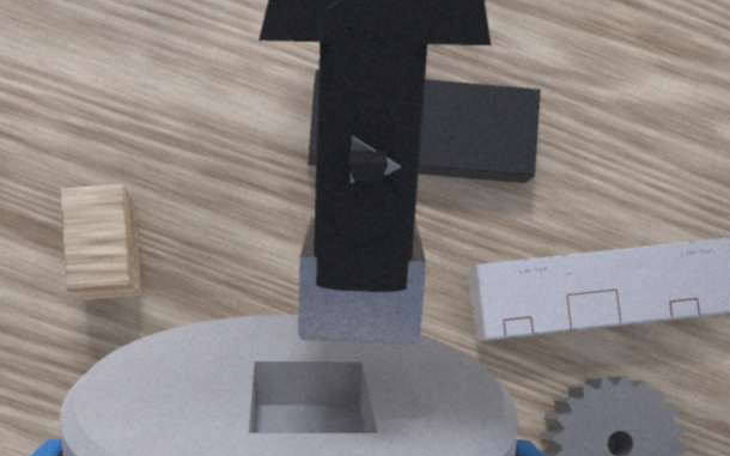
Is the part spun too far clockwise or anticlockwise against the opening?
clockwise

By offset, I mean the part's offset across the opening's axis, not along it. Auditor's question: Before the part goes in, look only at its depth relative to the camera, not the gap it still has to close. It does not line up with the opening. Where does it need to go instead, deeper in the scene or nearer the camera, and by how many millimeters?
Nearer the camera, 0.9 mm

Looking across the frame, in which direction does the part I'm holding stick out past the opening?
To the right.
